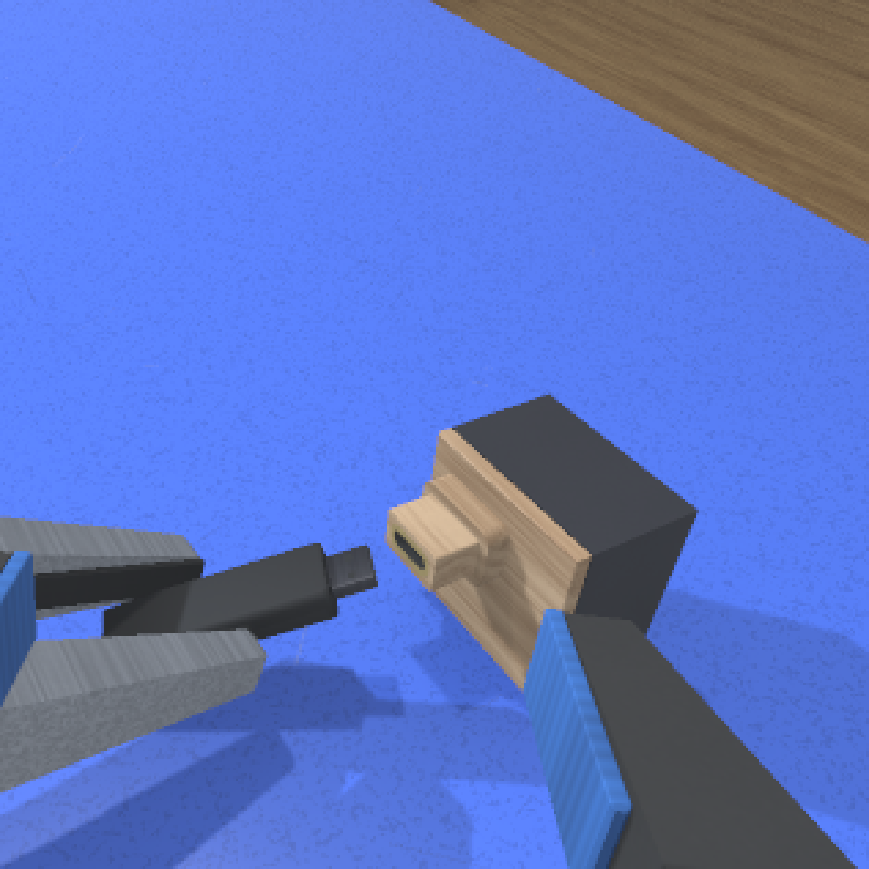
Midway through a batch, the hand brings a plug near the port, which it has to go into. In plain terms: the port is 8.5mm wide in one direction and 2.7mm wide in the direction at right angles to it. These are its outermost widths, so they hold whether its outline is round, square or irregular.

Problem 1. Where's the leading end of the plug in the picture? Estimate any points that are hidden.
(373, 565)
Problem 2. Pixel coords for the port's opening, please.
(409, 550)
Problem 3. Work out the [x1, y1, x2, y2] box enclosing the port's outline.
[394, 530, 424, 570]
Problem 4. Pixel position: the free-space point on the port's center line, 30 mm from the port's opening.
(234, 618)
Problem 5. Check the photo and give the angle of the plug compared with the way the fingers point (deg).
43
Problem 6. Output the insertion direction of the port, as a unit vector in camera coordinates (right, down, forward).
[0.88, -0.33, 0.34]
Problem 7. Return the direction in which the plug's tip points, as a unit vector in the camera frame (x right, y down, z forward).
[0.94, -0.29, -0.16]
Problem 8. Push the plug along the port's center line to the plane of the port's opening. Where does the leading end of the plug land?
(409, 550)
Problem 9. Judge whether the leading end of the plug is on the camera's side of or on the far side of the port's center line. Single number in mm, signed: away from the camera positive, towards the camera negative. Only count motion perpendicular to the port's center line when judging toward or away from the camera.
-0.1
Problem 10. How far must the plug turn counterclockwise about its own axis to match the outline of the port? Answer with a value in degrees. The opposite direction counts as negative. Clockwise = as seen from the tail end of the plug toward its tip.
-2
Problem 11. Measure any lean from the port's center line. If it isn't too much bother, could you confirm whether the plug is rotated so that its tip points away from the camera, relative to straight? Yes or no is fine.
No
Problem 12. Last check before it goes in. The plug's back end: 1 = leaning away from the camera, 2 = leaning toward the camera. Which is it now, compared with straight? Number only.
1
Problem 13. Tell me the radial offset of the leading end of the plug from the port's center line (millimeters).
0.1
